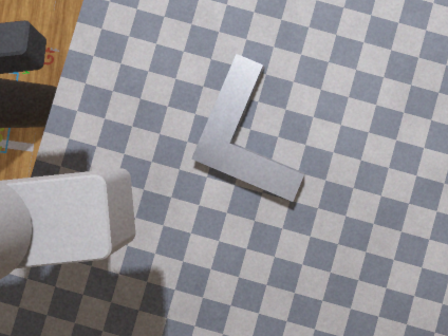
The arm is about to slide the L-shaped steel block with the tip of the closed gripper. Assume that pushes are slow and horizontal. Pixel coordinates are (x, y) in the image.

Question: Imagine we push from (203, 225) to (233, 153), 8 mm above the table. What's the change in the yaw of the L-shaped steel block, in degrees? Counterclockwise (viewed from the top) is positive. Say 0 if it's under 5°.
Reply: 0
